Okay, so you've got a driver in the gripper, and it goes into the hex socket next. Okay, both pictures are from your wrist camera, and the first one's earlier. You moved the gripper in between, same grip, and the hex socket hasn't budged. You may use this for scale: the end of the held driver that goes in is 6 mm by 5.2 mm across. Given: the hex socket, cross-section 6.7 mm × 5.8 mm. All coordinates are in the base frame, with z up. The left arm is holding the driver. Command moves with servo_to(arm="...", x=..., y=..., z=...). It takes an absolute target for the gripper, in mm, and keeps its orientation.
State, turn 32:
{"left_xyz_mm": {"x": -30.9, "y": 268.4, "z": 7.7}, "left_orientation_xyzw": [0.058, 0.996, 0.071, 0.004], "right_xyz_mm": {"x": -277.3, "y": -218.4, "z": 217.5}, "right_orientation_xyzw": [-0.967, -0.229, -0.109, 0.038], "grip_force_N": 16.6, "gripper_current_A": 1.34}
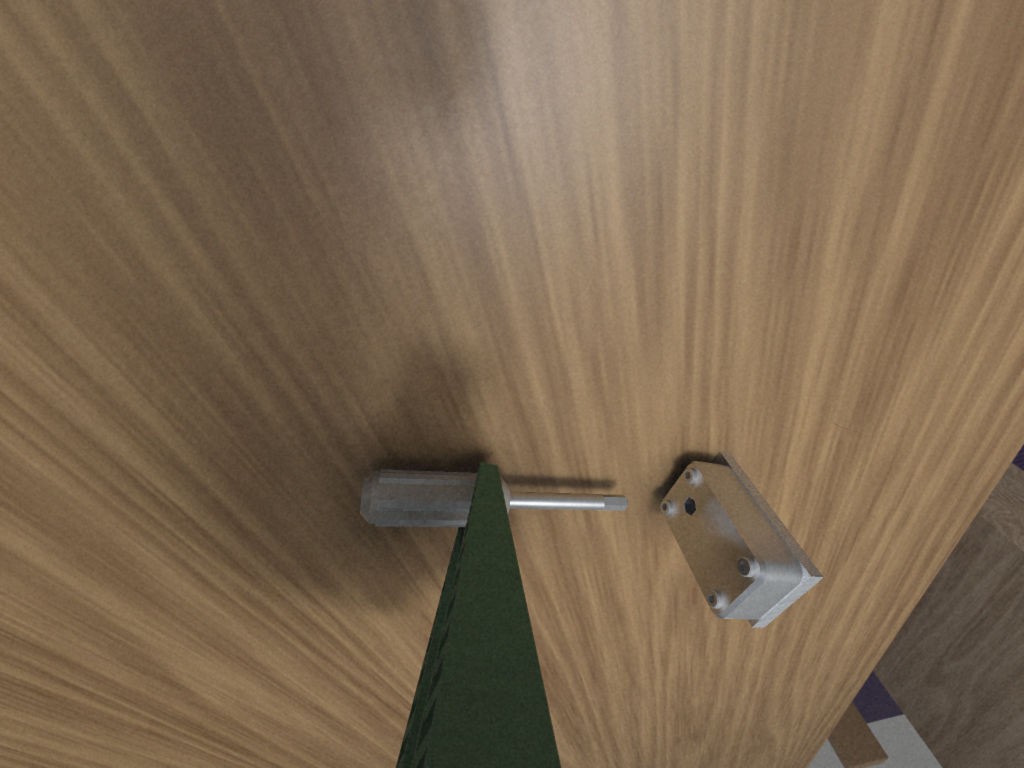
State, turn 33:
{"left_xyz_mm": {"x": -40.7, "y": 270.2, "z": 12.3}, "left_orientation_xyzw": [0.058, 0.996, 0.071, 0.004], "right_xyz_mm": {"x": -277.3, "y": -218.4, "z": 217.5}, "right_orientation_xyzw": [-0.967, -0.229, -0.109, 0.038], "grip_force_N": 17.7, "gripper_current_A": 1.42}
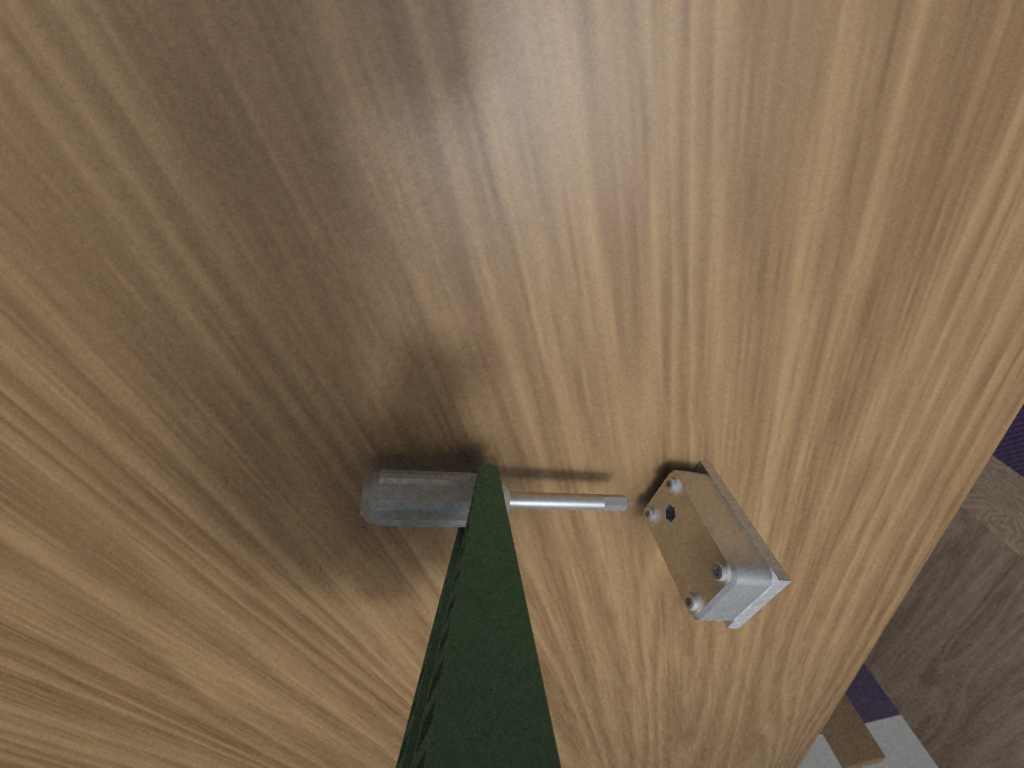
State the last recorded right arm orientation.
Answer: [-0.967, -0.229, -0.109, 0.038]
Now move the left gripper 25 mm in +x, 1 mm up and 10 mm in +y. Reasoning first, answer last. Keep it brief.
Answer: Now at {"x": -40.7, "y": 270.2, "z": 12.3}
Move by {"x": 25.0, "y": 10.0, "z": 1.0}
x: -40.7 + 25.0 = -15.7
y: 270.2 + 10.0 = 280.2
z: 12.3 + 1.0 = 13.3
So: servo_to(arm="left", x=-15.7, y=280.2, z=13.3)
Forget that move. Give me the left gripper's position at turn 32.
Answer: {"x": -30.9, "y": 268.4, "z": 7.7}
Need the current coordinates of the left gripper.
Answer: {"x": -40.7, "y": 270.2, "z": 12.3}
